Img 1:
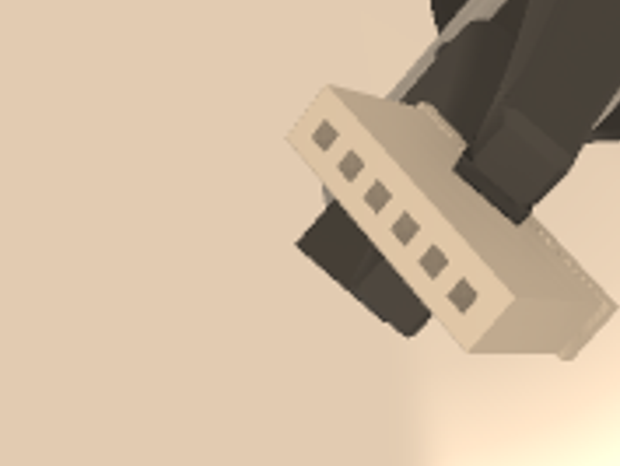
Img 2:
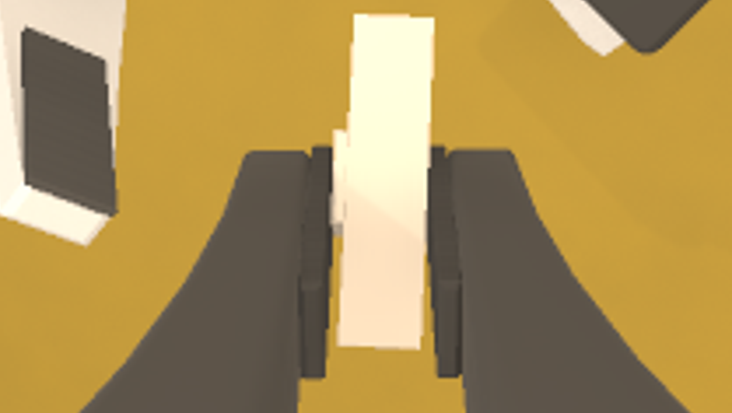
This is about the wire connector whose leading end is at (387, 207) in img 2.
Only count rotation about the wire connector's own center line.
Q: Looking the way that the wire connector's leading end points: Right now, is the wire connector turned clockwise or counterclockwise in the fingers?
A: clockwise
